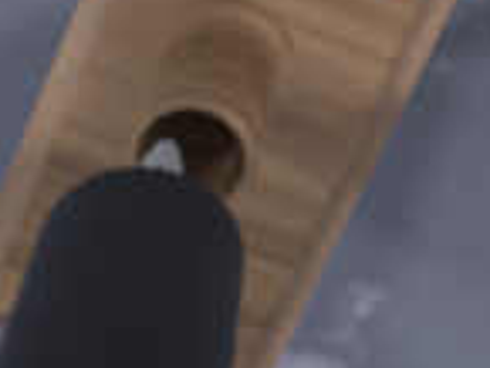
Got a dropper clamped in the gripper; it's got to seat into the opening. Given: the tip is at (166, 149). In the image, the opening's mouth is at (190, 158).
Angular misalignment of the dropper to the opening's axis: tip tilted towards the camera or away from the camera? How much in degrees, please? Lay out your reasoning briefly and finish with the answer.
Tip at (166, 149)
30 mm back along its center line: (131, 298)
If it were straight, that would be at (112, 300)
The difference has a component of 7.3 px towards the camera
At about 9.38 px/mm, that's 7.3 / 9.38 = 0.8 mm
Its tail end leans asin(0.8 / 30) = 2° that way, so its tip points away from the camera
Answer: Away, 2 degrees

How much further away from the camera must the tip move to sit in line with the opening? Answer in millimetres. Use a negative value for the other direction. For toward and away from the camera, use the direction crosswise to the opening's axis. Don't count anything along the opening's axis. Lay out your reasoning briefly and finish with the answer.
Tip at (166, 149), opening at (190, 158)
Gap along the axis ≈ 0.2 mm
Pushed straight in, it lands at (166, 148)
Its miss has a component of 2.3 px towards the camera
Scale that way ≈ 8.07 px/mm
Offset = 2.3 / 8.07 = 0.3 mm
Answer: 0.3

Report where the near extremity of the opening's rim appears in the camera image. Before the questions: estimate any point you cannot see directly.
(206, 111)

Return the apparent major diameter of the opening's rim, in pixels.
110 px

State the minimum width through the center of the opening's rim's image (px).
97 px

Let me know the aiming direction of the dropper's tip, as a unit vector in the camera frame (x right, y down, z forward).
[-0.08, -0.28, 0.96]
